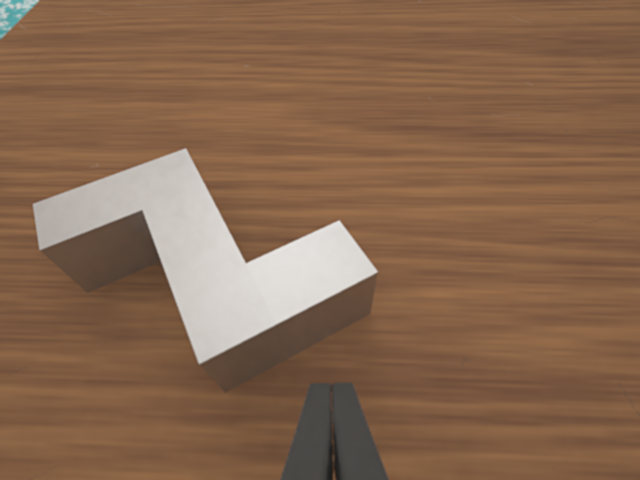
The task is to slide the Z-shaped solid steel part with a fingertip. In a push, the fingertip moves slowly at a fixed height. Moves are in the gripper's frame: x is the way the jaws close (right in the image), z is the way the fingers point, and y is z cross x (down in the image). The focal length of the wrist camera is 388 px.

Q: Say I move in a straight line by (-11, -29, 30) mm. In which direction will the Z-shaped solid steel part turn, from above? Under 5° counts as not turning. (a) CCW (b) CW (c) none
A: a
